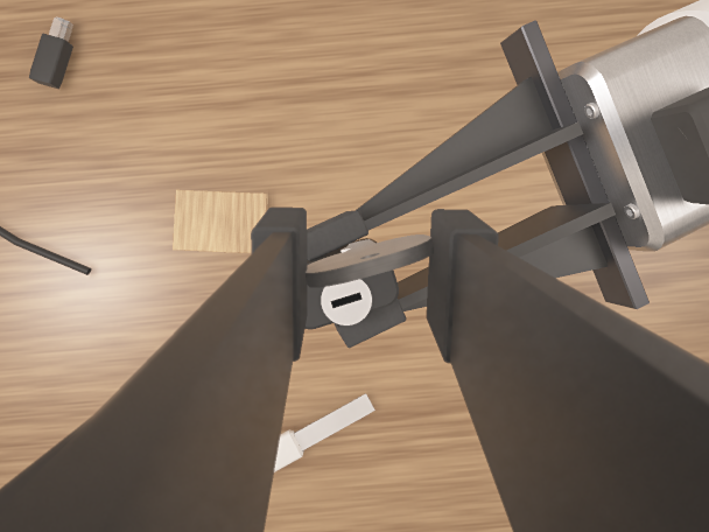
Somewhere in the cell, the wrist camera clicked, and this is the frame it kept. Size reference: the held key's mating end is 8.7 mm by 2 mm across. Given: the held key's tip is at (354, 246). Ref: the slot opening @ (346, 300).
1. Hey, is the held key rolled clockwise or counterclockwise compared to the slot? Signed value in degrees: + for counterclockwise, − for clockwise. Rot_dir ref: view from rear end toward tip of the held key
-2
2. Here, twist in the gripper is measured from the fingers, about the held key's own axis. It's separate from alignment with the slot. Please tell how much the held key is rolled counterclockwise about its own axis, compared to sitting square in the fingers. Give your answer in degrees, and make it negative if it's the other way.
16
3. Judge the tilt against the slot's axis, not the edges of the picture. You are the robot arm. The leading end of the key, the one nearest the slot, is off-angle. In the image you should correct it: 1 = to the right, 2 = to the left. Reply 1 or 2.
1
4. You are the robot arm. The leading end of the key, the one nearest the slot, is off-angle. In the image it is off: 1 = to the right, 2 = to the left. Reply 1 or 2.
2
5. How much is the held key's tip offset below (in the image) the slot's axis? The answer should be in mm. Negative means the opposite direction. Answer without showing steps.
-15.9
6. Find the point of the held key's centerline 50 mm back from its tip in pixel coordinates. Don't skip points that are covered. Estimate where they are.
(375, 266)
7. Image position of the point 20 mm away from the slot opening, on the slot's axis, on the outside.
(349, 315)
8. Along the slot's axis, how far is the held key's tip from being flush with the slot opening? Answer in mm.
Unclear when looking along the axis: about 0 to 16 mm. A side view would help.
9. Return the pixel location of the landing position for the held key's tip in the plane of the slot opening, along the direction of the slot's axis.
(353, 245)
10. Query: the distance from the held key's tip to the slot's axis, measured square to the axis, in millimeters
16.1 mm
